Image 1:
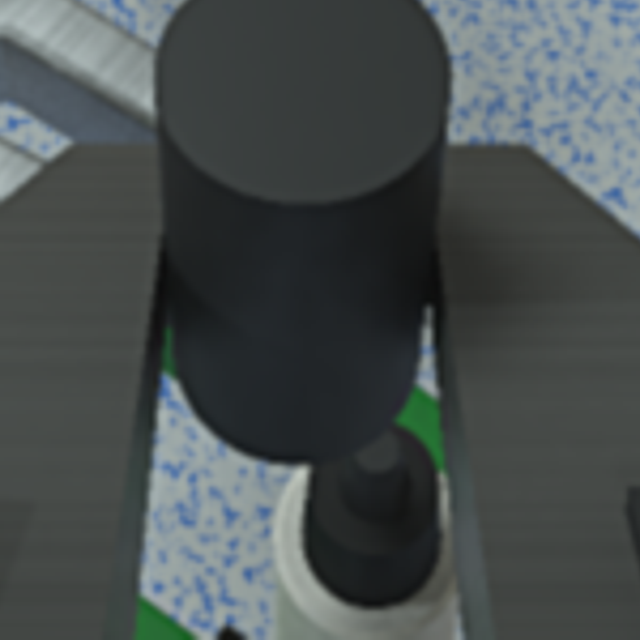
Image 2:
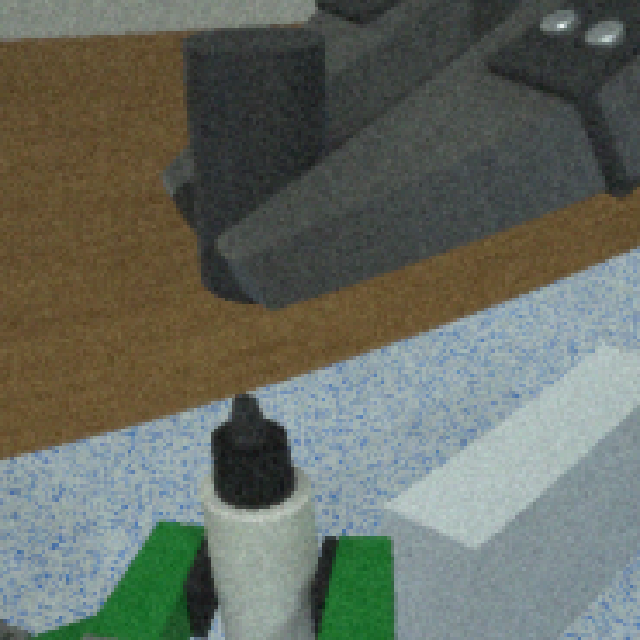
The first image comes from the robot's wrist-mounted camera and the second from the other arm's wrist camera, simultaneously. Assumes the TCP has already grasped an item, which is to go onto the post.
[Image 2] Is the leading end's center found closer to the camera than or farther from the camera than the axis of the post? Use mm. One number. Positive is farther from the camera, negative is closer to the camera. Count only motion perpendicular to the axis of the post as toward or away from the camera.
-4.8

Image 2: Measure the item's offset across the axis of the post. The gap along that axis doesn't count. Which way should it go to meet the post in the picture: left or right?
Left

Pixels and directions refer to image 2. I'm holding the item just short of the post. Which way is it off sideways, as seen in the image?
Right.
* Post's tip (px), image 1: (376, 448)
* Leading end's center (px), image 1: (296, 342)
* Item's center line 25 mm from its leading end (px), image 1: (302, 120)
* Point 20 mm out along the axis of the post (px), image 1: (384, 310)
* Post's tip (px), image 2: (244, 401)
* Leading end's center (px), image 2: (268, 276)
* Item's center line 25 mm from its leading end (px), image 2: (255, 80)
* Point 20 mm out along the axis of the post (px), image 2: (231, 268)
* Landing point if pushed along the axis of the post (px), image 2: (280, 417)
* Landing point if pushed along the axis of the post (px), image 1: (297, 485)
